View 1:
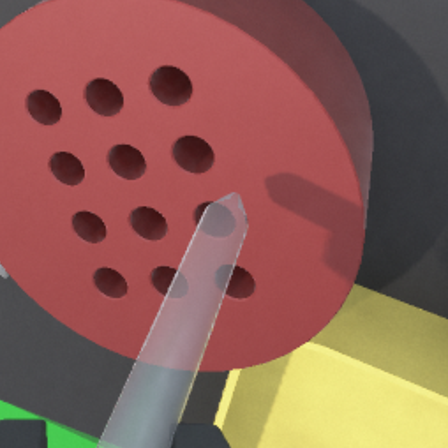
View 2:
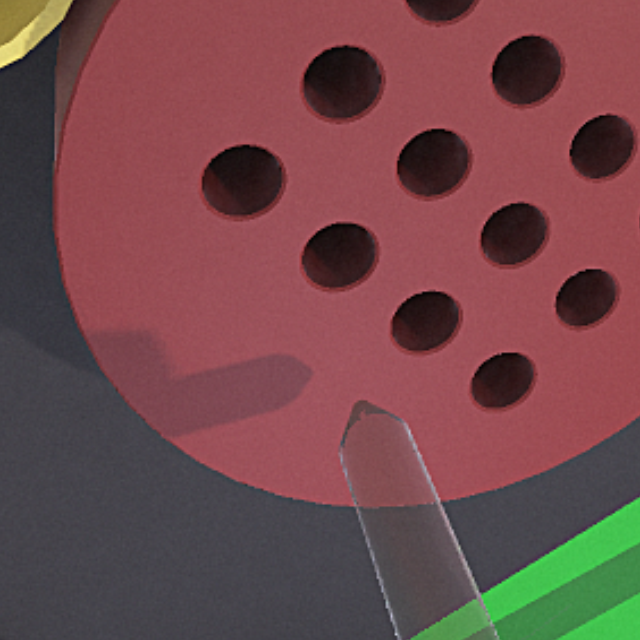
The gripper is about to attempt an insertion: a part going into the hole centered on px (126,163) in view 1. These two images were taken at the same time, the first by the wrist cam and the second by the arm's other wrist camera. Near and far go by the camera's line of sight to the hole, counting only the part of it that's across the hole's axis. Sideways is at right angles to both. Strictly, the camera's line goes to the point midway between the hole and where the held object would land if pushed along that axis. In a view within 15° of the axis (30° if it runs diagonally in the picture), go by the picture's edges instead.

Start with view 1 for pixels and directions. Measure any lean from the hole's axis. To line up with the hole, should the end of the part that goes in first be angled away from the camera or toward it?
away

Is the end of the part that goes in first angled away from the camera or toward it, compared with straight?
toward

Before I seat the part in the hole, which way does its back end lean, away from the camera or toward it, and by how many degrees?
Away from the camera, by 3 degrees.

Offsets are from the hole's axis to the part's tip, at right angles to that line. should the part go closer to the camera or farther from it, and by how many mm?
farther from the camera, 16.7 mm

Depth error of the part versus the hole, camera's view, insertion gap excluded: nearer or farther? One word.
nearer

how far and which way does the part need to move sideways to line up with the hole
26.4 mm left

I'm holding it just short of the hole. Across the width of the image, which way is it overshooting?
To the right.
